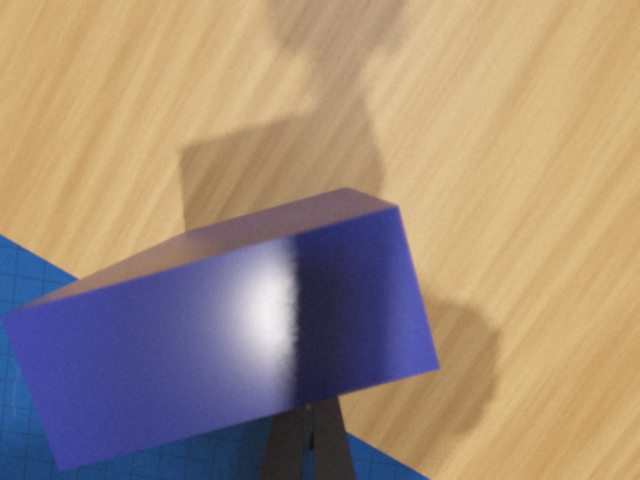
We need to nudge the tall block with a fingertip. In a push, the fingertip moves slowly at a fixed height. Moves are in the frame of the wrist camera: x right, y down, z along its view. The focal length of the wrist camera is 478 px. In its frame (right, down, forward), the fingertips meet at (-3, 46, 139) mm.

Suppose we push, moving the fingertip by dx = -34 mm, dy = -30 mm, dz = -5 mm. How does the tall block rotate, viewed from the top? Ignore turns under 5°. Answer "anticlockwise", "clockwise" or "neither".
clockwise
